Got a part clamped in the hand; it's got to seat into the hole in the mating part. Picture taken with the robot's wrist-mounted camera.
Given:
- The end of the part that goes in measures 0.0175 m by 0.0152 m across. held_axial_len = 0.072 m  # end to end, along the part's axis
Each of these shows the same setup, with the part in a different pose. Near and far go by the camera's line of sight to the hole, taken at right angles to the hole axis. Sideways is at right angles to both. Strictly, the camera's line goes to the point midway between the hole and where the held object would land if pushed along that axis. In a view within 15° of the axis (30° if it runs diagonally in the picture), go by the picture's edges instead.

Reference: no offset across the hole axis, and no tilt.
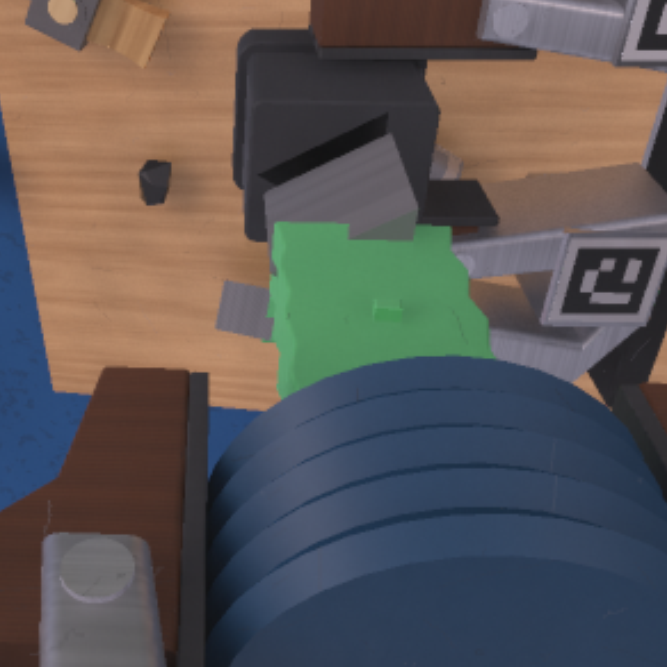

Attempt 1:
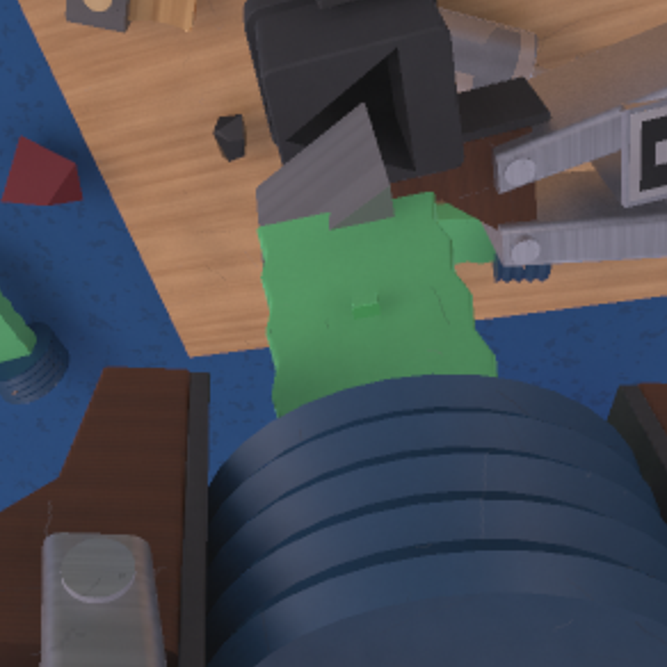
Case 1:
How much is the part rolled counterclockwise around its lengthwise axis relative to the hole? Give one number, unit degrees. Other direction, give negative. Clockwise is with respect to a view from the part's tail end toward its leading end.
-1
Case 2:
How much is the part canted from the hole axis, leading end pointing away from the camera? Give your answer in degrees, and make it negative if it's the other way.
0
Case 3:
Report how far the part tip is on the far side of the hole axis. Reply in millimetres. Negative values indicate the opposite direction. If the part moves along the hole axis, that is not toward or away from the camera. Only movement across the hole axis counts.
1
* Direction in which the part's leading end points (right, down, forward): [0.02, -0.61, 0.79]

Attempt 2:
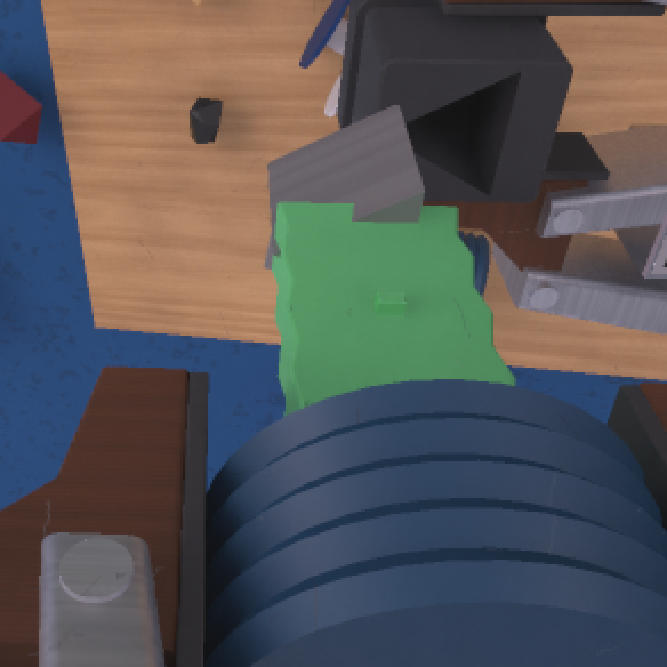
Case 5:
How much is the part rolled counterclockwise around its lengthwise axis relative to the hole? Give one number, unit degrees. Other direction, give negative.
0
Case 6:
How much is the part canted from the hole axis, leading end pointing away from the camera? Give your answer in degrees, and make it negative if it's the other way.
-1
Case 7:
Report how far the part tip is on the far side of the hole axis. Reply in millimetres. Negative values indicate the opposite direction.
-7
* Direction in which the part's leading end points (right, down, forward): [0.05, -0.63, 0.78]

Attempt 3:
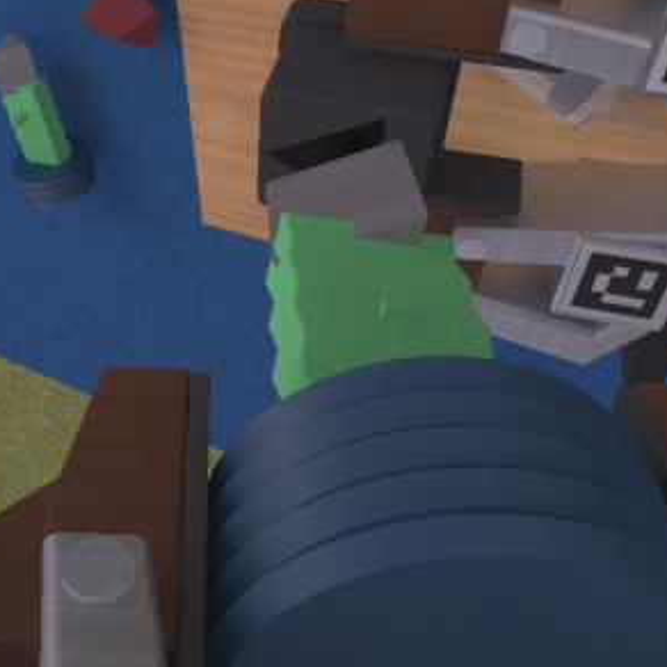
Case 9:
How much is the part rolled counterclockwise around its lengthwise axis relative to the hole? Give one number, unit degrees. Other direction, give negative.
-8
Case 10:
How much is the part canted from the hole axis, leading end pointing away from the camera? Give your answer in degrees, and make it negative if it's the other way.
16
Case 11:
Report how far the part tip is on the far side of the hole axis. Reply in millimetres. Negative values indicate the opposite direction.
-6
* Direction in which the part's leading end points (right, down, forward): [0.05, -0.55, 0.83]

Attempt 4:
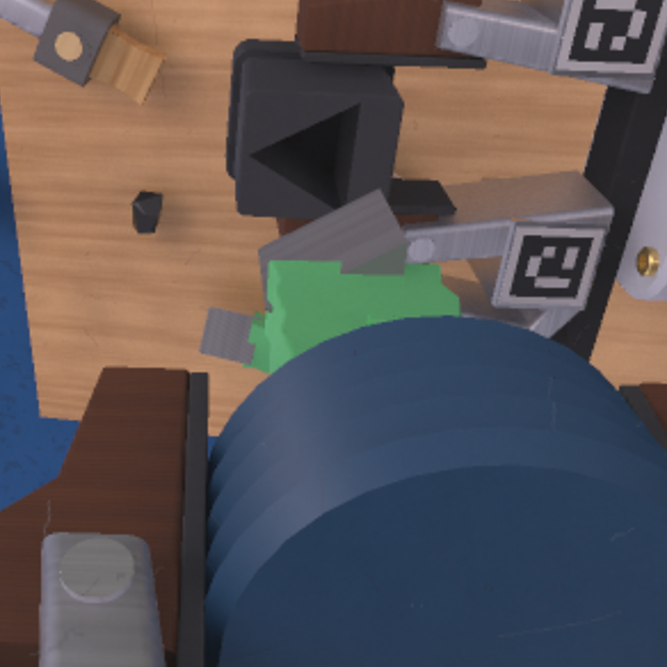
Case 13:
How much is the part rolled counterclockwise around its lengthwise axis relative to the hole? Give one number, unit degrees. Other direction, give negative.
2
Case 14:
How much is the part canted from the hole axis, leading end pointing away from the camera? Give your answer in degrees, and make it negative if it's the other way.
5
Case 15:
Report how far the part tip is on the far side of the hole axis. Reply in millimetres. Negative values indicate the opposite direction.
2
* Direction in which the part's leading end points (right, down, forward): [0.04, -0.41, 0.91]

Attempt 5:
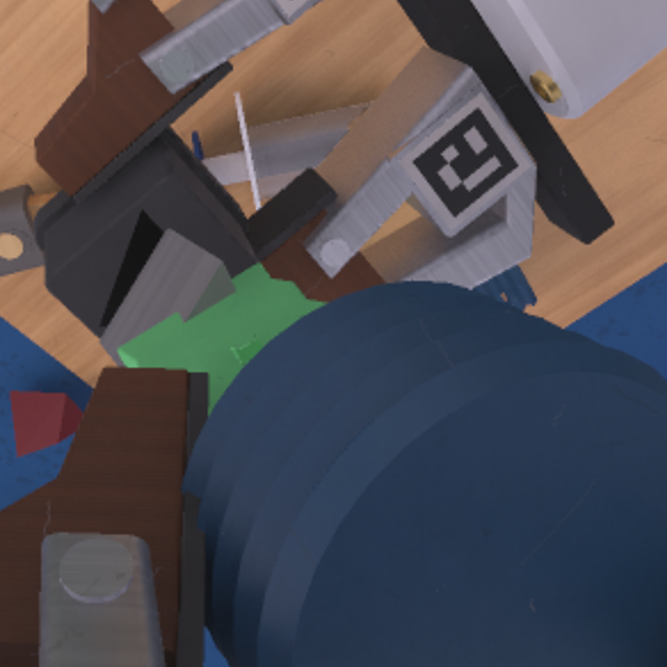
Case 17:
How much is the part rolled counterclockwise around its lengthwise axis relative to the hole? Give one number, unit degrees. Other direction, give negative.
-16
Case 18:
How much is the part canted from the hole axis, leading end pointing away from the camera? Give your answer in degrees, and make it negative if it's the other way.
7
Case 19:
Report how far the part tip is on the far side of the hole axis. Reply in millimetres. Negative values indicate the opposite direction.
0
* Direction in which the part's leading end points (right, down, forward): [-0.32, -0.25, 0.91]

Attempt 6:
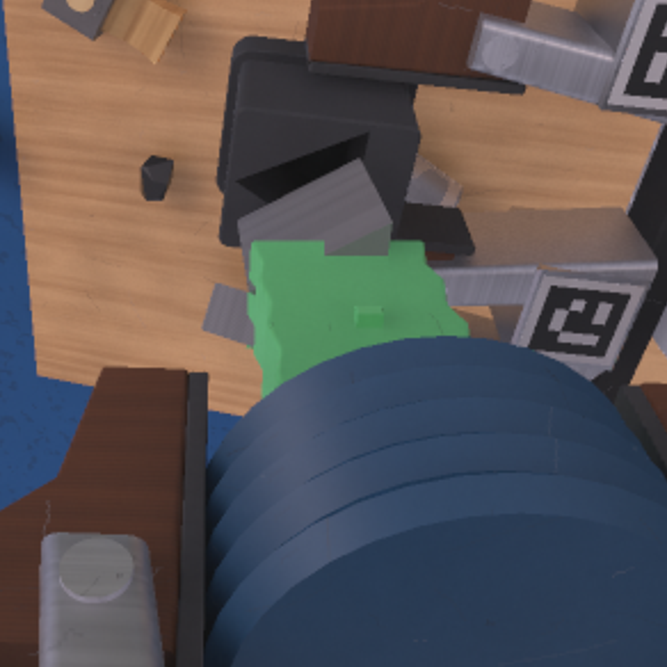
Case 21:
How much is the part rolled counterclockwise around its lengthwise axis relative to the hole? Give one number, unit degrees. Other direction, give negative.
5
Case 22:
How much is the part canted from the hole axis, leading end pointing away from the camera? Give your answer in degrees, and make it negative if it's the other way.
4
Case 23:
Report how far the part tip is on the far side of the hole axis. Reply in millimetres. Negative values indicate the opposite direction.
2
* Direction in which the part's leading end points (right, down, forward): [-0.01, -0.49, 0.87]

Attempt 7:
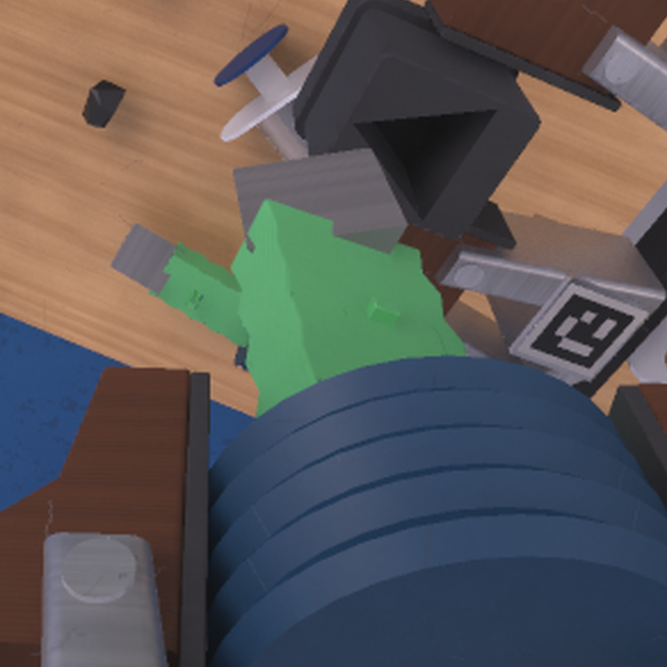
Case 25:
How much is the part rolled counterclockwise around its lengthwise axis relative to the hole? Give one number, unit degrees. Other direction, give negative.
1
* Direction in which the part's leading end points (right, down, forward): [-0.03, -0.56, 0.83]
